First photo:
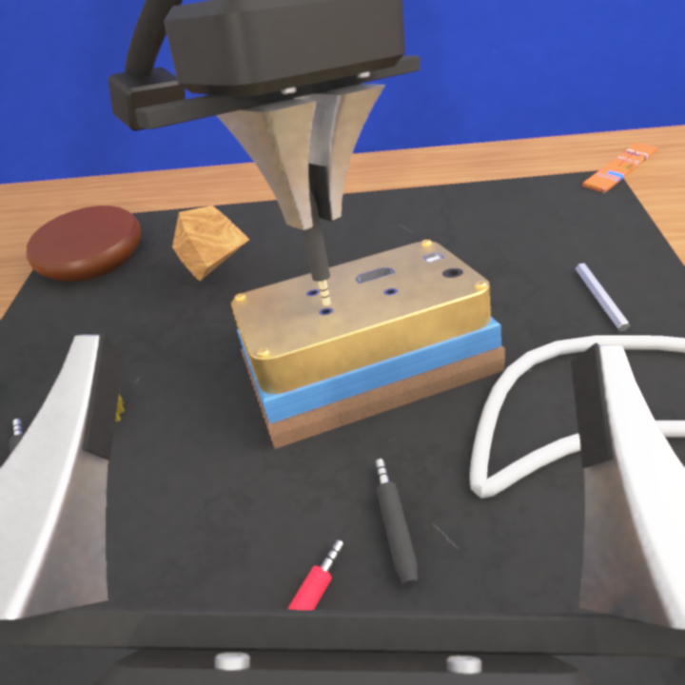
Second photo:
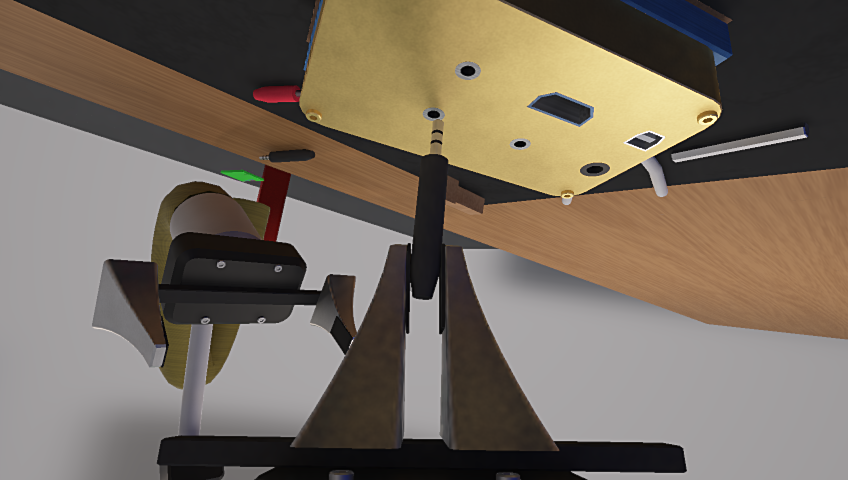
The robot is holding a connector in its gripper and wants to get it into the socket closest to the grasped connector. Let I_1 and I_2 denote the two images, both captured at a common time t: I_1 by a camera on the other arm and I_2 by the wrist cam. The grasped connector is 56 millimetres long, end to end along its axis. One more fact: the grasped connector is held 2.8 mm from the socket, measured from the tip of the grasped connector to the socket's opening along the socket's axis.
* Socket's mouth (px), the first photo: (325, 311)
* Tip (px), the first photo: (326, 304)
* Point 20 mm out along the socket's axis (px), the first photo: (317, 272)
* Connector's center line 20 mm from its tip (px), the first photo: (318, 265)
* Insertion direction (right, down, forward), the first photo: [0.16, 0.84, 0.52]
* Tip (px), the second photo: (438, 121)
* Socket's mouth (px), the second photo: (433, 114)
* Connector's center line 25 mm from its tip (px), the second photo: (431, 194)
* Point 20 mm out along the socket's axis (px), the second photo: (428, 171)
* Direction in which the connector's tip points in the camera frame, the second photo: [0.09, -0.94, 0.33]
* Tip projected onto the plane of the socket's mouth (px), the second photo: (439, 113)
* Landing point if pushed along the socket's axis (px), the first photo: (328, 309)
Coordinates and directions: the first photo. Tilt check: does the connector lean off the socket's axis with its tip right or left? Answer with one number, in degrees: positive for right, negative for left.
0
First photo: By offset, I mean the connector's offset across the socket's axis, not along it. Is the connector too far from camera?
Yes
